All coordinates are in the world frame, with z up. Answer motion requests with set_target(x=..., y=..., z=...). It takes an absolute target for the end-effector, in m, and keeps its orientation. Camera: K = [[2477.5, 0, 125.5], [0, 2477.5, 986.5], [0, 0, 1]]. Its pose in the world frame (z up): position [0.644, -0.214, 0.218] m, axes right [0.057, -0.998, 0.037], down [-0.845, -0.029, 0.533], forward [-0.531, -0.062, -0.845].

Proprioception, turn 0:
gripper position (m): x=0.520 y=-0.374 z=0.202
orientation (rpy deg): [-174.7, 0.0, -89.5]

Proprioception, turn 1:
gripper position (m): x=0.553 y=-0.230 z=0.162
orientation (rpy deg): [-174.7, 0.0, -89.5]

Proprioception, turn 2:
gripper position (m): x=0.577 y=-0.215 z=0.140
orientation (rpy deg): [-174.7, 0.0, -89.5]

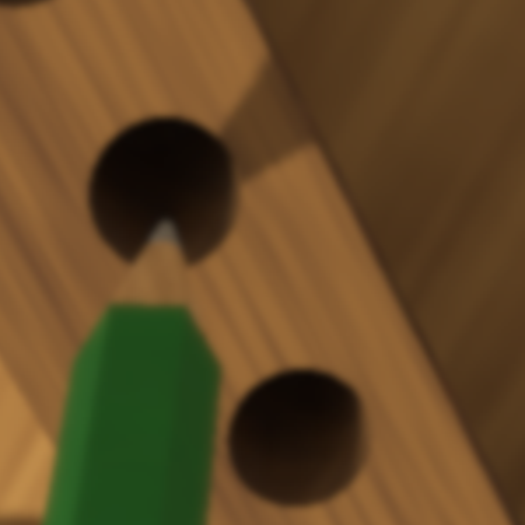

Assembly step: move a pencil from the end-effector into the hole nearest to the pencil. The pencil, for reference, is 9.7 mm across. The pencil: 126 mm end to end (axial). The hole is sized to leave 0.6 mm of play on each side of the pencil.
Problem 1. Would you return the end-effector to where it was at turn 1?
set_target(x=0.553, y=-0.230, z=0.162)
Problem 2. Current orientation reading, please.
[-174.7, 0.0, -89.5]
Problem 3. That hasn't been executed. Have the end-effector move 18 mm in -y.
set_target(x=0.577, y=-0.233, z=0.140)
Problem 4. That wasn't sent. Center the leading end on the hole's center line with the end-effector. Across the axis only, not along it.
set_target(x=0.579, y=-0.215, z=0.140)
